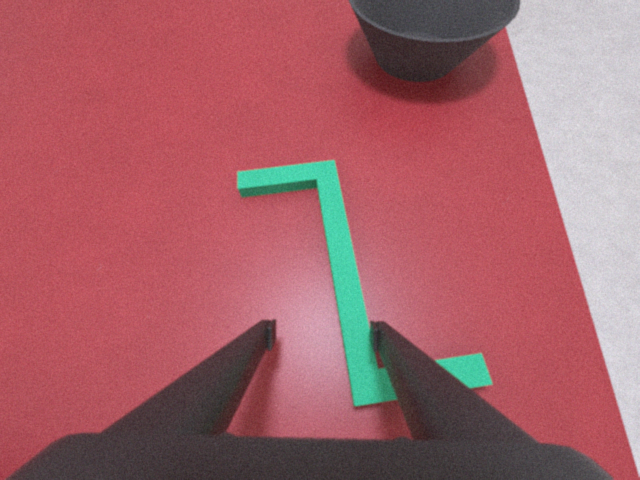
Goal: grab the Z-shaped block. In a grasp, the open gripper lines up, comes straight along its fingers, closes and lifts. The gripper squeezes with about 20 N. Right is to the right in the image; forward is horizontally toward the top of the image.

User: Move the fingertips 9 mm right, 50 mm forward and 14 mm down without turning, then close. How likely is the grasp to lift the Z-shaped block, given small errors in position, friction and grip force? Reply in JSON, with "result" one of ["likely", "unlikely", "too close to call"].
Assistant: {"result": "too close to call"}
